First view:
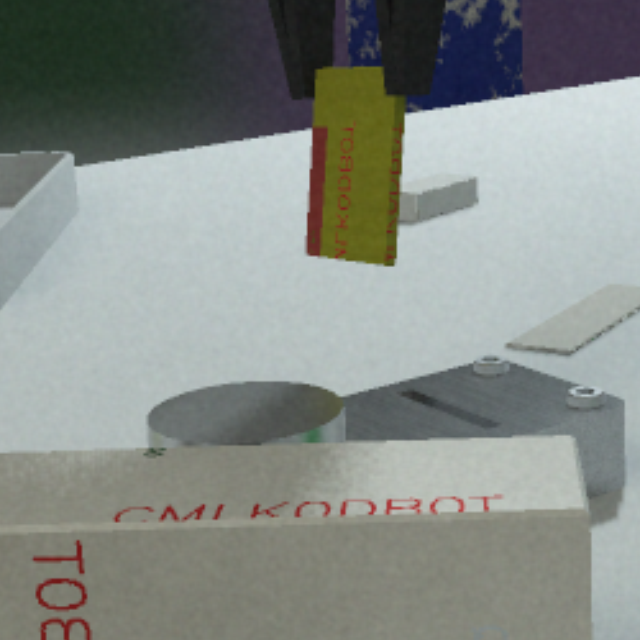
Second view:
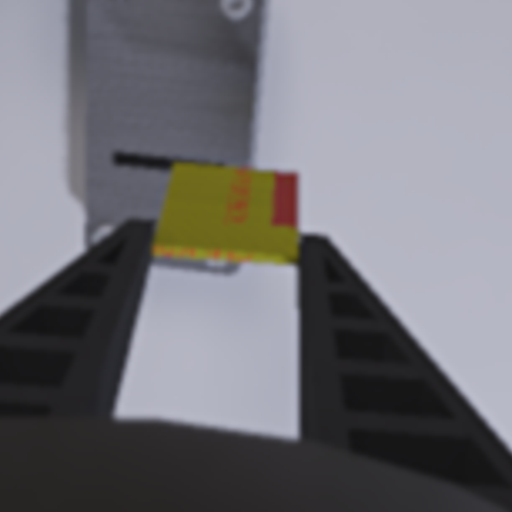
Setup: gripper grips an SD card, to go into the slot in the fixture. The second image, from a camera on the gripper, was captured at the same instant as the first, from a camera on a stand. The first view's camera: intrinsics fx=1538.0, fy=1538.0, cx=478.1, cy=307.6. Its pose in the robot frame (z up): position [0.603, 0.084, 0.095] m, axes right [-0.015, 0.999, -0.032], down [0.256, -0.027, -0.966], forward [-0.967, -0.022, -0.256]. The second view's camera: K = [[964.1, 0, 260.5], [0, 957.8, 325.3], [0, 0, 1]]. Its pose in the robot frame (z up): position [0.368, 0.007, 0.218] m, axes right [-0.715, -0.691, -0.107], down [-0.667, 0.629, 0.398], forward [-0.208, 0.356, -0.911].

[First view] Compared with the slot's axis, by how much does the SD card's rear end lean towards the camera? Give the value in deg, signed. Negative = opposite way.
-10
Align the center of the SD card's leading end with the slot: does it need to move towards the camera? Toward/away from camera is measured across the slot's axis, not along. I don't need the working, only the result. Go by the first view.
Yes
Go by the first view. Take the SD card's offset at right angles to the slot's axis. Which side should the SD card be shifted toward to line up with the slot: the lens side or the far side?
the lens side
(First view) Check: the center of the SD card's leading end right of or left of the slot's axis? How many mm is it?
15.2 mm left
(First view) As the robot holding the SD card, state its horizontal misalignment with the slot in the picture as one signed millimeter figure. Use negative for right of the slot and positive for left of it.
+15.2 mm
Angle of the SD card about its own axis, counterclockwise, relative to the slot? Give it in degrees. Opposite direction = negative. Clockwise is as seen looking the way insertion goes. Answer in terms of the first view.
0
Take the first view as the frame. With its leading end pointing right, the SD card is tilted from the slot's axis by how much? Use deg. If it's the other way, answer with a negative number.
-6
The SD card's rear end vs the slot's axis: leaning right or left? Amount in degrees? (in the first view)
6° right
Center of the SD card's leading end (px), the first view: (349, 260)
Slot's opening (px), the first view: (447, 408)
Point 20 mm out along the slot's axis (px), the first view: (443, 291)
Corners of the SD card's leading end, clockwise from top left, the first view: (305, 255), (315, 255), (395, 266), (385, 265)
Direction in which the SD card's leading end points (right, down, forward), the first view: [-0.07, 1.00, 0.07]
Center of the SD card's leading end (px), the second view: (236, 171)
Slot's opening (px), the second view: (168, 164)
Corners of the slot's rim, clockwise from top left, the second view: (112, 150), (226, 163), (225, 178), (112, 164)
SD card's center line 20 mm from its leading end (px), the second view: (229, 221)
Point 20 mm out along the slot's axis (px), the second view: (149, 188)
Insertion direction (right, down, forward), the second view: [0.11, -0.40, 0.91]
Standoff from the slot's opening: 23.3 mm
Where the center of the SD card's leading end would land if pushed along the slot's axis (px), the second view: (250, 144)
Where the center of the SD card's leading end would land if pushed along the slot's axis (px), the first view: (356, 393)
